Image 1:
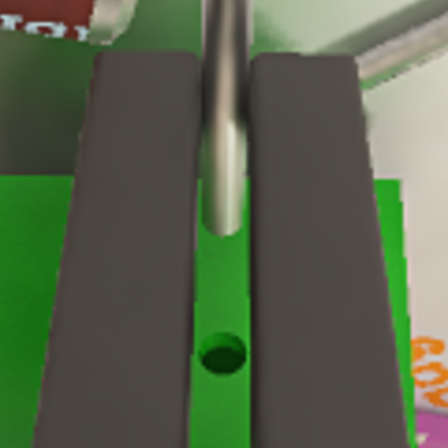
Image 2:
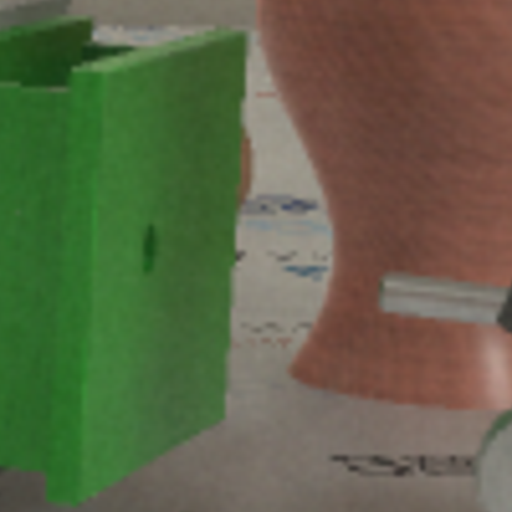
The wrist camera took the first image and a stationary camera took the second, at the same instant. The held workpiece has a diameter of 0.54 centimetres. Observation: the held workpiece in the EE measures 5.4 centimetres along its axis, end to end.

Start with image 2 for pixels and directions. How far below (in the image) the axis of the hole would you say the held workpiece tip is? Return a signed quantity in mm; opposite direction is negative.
2.3
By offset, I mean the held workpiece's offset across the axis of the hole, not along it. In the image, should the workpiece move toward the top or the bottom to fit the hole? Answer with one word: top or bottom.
top
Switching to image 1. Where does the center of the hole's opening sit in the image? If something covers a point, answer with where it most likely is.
(223, 353)
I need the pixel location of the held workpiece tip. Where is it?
(222, 221)
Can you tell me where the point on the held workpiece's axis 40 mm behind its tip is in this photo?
(226, 15)
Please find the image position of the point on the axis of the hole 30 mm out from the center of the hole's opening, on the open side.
(223, 247)
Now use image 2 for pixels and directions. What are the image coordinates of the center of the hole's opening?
(149, 249)
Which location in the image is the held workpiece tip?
(382, 291)
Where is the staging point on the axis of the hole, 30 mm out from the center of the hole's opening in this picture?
(363, 272)
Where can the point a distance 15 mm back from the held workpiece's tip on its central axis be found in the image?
(492, 305)
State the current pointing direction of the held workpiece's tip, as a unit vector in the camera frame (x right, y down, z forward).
[-0.91, -0.08, 0.40]
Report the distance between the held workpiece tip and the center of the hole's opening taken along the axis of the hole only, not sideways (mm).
32.7 mm
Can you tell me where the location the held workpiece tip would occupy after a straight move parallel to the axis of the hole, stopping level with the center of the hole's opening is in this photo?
(148, 266)
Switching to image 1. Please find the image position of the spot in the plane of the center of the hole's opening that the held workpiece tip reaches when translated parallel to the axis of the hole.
(222, 339)
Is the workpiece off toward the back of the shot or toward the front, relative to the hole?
Toward the back
